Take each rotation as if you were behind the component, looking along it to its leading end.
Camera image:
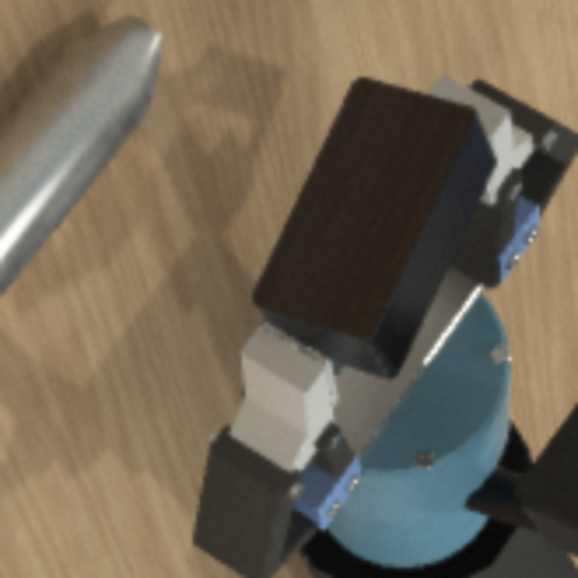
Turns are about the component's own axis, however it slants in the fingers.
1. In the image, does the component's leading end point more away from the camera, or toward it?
toward
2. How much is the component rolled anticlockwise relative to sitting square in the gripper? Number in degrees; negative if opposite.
-9
